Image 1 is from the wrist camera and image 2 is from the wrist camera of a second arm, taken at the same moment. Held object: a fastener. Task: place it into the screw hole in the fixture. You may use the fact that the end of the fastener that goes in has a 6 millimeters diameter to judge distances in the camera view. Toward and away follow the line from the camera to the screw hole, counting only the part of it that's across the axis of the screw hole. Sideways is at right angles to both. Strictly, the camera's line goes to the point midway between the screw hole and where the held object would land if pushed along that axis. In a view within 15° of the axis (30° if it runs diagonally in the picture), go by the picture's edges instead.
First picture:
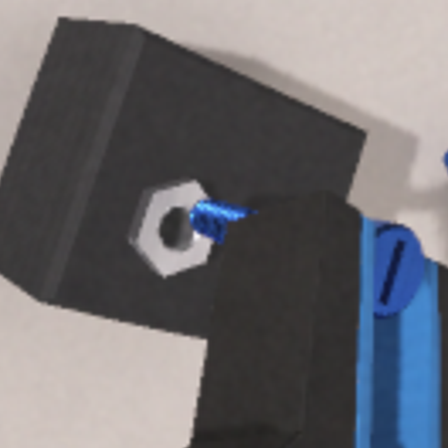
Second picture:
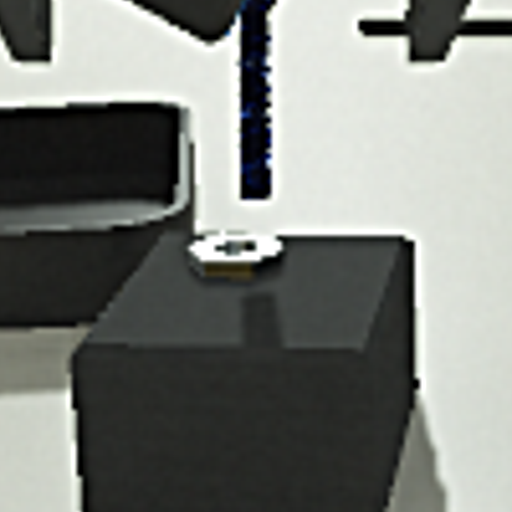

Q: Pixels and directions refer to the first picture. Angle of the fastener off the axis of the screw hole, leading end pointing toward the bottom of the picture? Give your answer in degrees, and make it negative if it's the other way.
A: 1.0
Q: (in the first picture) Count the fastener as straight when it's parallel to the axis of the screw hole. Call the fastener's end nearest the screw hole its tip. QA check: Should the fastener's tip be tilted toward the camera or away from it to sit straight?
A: The tip should be tilted 6.2° toward the camera.
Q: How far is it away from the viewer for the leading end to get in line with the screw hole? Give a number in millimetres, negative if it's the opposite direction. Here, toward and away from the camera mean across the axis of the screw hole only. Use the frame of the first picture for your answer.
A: 2
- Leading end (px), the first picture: [205, 216]
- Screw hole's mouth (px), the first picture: [179, 228]
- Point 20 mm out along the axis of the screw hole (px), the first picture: [258, 259]
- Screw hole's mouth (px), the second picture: [236, 247]
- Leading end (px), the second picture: [255, 196]
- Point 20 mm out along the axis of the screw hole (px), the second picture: [229, 132]
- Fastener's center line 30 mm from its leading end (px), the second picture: [253, 20]
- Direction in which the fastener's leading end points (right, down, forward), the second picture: [0.01, 1.00, 0.09]
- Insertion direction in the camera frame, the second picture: [0.05, 0.98, 0.19]
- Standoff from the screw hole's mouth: 8 mm
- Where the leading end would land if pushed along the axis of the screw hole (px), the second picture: [257, 243]
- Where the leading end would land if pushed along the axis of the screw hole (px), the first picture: [175, 205]
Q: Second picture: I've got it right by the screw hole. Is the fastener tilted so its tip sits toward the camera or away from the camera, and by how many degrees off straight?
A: Tip toward the camera, 5.7°
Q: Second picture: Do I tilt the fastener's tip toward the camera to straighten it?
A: No.
